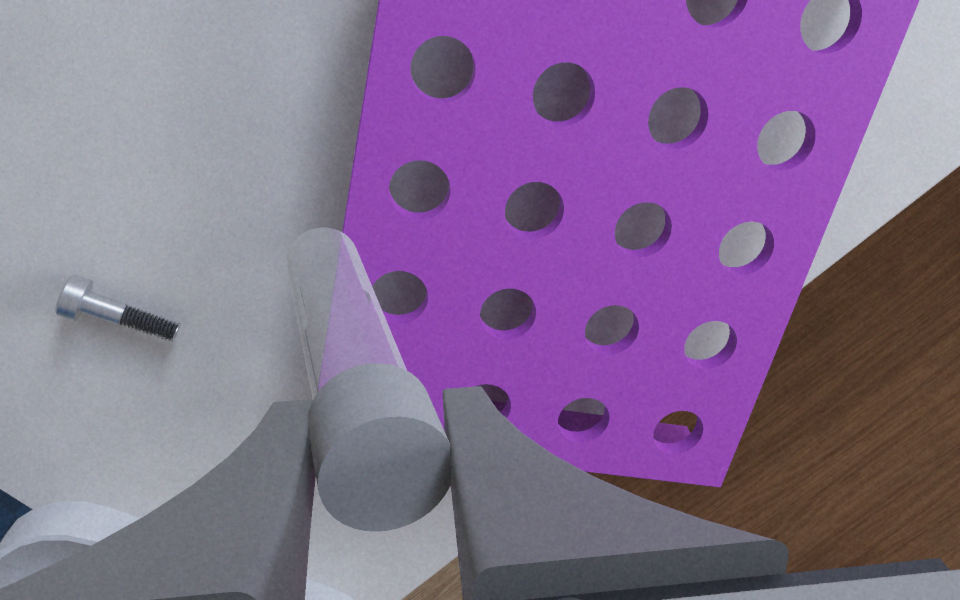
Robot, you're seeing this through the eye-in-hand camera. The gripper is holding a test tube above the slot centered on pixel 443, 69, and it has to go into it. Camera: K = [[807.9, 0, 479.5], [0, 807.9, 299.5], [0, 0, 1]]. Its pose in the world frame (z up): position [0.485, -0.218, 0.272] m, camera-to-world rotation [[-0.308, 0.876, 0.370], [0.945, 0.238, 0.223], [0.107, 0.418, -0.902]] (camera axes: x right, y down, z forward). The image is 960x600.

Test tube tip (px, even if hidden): (322, 259)
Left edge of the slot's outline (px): (410, 70)
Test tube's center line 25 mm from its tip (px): (337, 308)
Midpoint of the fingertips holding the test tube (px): (380, 416)
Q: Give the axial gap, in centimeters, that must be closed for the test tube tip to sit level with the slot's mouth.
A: Unclear from nearly end-on: roughly 6.60 to 9.10 cm. A side view would settle it.
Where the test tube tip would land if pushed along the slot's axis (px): (340, 162)
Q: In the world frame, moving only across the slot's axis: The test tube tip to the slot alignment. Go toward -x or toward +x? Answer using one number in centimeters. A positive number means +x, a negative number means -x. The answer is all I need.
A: -3.48
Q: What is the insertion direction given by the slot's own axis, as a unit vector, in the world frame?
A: [0.00, 0.00, -1.00]
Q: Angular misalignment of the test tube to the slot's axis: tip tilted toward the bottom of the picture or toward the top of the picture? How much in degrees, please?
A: 0 degrees
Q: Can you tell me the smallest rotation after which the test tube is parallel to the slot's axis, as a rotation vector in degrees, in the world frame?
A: [10, 3, 0]
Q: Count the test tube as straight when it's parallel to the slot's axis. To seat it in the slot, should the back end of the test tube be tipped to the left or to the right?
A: left
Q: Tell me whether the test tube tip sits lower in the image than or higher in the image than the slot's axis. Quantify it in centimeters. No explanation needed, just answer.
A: 2.64 cm lower
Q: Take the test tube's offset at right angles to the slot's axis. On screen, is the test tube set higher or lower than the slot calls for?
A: lower
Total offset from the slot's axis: 4.08 cm
